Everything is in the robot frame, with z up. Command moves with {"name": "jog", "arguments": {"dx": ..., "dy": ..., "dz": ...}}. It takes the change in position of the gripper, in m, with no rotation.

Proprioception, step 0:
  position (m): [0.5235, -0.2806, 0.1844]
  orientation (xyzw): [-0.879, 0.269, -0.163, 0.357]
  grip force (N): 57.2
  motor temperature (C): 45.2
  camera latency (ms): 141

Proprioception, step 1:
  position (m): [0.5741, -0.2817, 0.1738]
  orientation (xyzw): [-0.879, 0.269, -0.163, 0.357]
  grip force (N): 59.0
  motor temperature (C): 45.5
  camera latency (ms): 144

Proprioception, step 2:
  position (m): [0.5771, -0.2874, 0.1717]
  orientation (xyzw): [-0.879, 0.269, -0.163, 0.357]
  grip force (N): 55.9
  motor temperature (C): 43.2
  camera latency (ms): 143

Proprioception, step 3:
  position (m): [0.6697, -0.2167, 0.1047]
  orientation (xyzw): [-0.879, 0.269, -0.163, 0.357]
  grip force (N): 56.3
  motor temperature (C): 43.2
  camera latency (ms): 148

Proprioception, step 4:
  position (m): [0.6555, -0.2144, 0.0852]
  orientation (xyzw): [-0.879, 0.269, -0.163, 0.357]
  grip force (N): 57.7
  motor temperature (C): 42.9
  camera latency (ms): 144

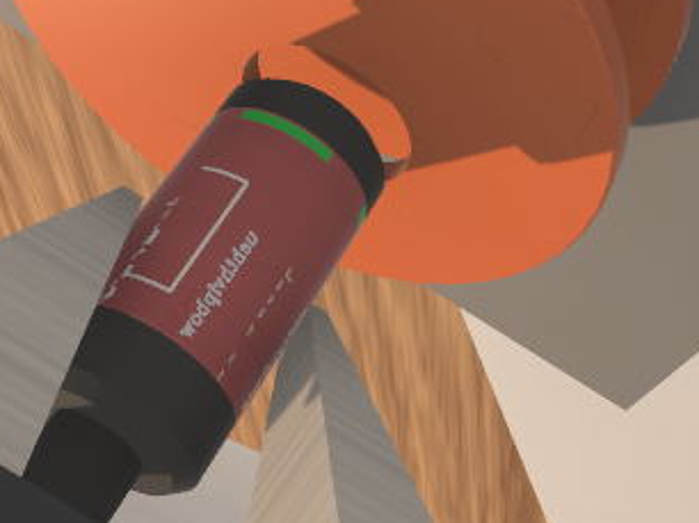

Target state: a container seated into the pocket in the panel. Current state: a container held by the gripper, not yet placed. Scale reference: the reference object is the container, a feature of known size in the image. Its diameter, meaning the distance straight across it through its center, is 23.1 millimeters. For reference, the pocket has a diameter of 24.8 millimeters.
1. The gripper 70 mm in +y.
{"name": "jog", "arguments": {"dx": 0.0000, "dy": 0.0700, "dz": 0.0000}}

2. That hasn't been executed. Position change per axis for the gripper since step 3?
[-0.0142, 0.0023, -0.0195]

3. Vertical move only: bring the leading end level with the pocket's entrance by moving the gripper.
{"name": "jog", "arguments": {"dx": 0.0000, "dy": 0.0000, "dz": -0.0034}}
